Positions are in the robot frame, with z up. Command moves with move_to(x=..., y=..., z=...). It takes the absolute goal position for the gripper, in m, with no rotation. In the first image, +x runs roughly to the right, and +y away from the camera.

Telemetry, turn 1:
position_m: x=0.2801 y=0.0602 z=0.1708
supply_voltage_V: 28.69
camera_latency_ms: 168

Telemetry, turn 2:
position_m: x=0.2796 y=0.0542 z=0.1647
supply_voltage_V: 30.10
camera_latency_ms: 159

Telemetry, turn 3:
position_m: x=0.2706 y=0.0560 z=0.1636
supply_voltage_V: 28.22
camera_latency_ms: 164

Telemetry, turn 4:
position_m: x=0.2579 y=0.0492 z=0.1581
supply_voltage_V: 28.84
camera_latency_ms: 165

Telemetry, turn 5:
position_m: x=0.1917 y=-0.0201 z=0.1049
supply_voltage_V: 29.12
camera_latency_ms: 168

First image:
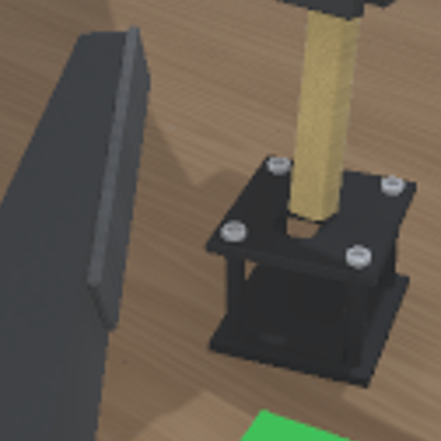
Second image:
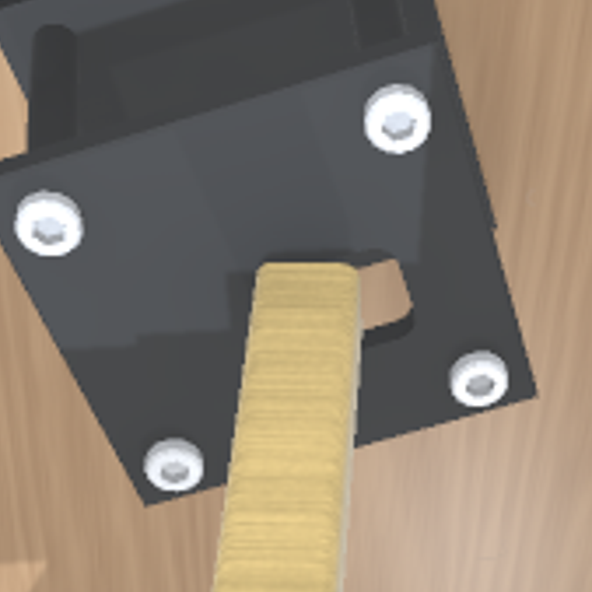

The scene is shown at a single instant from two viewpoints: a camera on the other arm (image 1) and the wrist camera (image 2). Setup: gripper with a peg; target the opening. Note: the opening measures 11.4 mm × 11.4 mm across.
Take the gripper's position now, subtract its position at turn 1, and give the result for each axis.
x=-0.0884 y=-0.0803 z=-0.0659
